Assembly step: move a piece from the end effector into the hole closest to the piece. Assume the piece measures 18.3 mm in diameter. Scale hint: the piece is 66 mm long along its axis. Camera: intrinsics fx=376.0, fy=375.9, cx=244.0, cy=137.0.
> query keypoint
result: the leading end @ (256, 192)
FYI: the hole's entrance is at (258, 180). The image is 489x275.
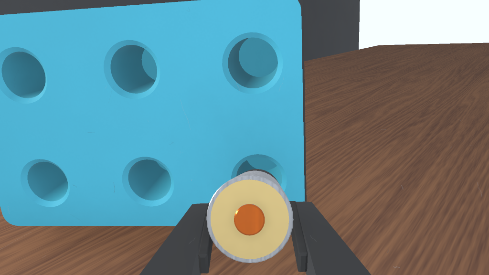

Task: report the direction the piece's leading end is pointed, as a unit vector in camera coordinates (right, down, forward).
[0.06, 0.06, 1.00]
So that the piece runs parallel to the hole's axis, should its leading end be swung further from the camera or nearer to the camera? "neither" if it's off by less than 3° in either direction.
Nearer
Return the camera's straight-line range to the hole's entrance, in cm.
15.3 cm
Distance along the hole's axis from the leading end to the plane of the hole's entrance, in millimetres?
9 mm
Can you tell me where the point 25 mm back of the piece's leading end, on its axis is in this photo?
(254, 199)
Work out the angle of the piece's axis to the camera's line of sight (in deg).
5
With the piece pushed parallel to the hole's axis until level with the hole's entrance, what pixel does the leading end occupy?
(258, 183)
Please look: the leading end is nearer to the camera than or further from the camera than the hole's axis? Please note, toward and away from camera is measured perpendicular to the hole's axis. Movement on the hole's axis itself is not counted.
Further
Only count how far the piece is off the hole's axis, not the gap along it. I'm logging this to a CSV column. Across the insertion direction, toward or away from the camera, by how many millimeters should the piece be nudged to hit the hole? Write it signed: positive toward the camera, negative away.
1
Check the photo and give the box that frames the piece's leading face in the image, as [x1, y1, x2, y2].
[233, 169, 280, 216]
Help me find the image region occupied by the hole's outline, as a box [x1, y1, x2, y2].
[235, 158, 281, 201]
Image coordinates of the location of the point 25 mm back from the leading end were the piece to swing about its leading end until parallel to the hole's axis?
(250, 226)
